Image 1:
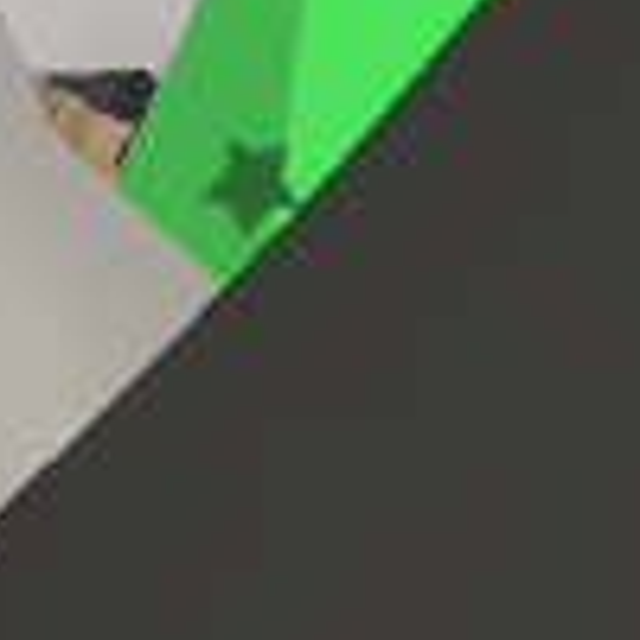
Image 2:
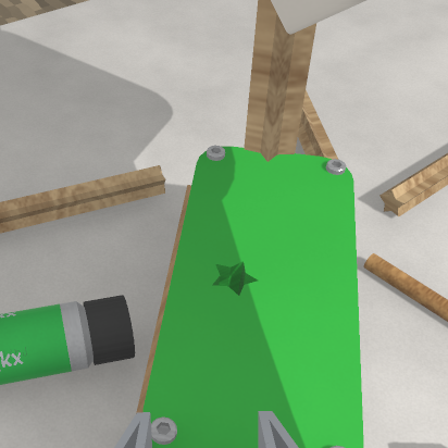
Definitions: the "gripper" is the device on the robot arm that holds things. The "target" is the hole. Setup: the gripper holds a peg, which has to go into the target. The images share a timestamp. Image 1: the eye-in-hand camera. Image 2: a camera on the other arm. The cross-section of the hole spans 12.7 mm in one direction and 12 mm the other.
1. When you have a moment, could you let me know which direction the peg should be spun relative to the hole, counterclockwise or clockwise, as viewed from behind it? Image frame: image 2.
Counterclockwise
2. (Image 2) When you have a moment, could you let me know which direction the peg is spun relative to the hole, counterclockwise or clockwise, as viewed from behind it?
Clockwise
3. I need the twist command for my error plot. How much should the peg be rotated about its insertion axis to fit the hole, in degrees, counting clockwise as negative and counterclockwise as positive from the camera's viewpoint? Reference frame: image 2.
20°
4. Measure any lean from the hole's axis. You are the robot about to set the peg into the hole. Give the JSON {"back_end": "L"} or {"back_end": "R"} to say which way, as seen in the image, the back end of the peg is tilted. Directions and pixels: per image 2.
{"back_end": "L"}
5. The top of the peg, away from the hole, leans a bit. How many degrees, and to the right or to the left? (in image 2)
3° to the left
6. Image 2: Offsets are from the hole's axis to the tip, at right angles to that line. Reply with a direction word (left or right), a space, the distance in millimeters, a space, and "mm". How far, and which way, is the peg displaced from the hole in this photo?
right 3.2 mm
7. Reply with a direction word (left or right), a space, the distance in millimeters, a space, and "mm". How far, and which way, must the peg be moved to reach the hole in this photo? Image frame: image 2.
left 3.2 mm
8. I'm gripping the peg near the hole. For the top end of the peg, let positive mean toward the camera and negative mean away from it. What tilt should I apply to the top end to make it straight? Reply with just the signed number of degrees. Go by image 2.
3
